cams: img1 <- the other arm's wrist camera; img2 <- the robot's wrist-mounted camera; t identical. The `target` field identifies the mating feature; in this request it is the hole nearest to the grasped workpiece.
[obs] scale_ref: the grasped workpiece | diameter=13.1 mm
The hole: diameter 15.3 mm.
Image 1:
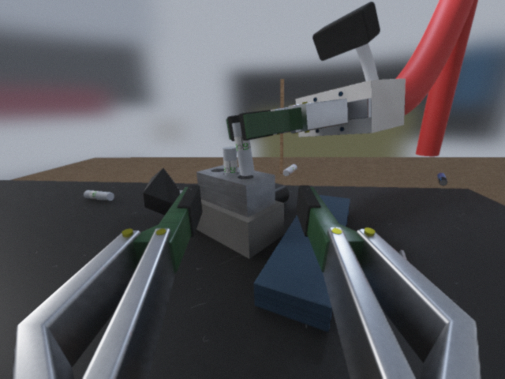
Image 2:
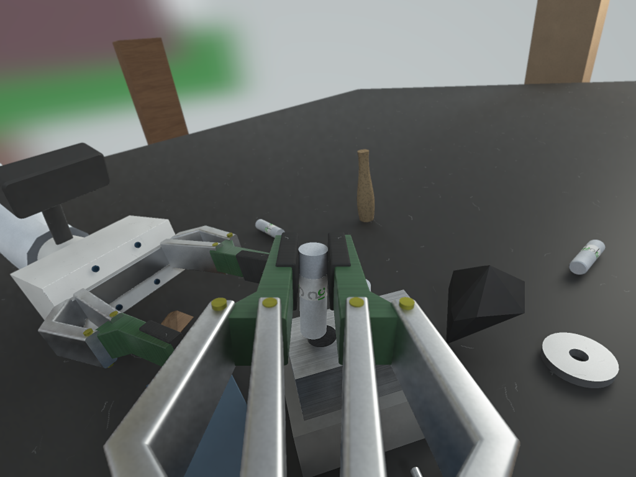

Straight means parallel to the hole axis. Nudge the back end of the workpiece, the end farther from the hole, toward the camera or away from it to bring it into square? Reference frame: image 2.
Toward the camera

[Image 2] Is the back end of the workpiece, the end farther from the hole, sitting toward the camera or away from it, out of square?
Away from it

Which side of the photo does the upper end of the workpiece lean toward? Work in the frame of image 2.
The right.

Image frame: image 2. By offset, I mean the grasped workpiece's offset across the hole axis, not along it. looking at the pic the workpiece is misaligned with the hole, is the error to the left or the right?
to the left

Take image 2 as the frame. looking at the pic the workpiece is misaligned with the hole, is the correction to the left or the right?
to the right

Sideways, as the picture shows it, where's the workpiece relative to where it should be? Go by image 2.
Too far left
